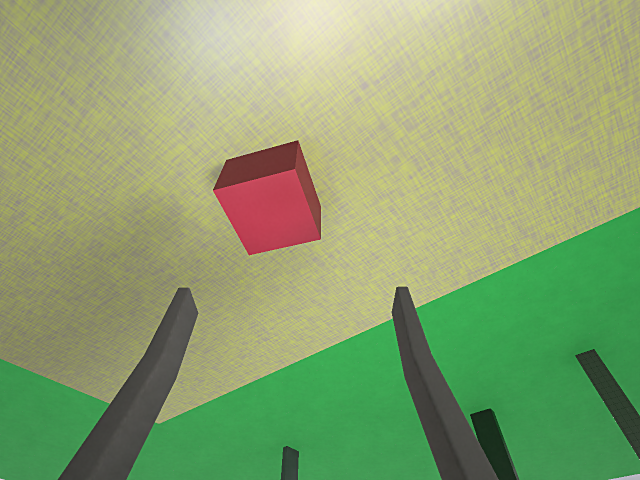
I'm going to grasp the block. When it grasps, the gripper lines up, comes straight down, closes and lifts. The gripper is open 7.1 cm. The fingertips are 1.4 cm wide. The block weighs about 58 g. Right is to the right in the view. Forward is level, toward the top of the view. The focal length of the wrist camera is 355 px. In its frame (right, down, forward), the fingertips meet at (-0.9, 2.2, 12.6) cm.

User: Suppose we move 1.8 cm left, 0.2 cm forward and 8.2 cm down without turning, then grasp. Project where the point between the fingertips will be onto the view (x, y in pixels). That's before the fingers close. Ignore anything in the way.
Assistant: (268, 180)

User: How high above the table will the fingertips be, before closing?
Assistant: 2.0 cm

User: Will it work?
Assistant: Yes

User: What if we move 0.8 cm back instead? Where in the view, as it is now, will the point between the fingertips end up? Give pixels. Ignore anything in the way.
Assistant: (294, 314)

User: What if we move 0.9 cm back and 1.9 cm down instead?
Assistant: (298, 278)

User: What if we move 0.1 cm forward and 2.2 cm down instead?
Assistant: (296, 257)

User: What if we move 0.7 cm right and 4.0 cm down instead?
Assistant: (314, 231)

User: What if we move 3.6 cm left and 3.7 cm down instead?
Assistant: (217, 235)

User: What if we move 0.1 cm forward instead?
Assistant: (293, 299)

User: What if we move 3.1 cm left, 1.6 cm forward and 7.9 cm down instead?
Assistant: (239, 159)

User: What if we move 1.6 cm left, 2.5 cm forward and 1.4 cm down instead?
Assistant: (246, 220)
